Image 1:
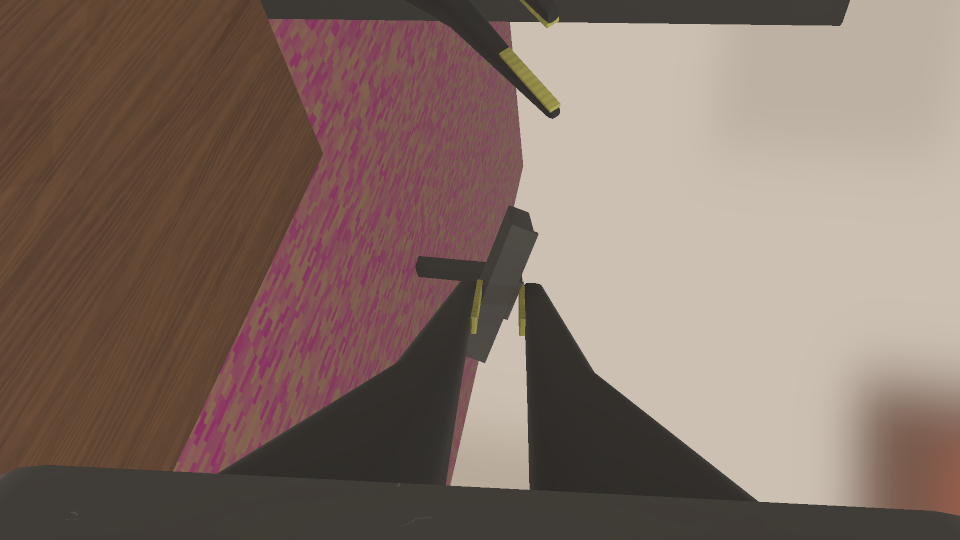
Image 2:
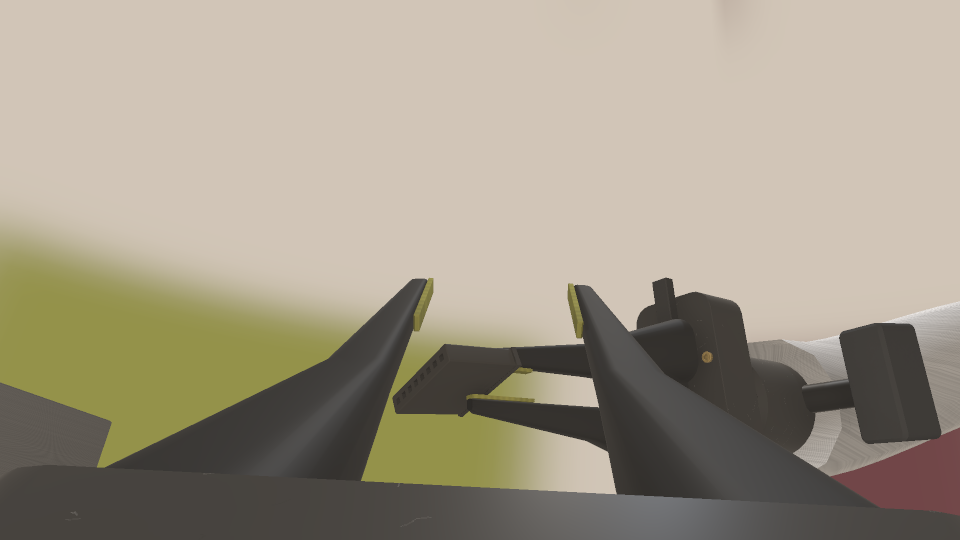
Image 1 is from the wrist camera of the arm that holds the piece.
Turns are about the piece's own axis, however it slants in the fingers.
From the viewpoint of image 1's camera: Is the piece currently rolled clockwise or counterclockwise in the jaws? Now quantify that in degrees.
Clockwise, 19 deg
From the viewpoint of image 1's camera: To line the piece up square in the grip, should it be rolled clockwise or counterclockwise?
Counterclockwise
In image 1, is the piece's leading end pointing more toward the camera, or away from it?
Away
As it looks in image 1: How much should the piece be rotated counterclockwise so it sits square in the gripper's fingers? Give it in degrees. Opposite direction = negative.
+19
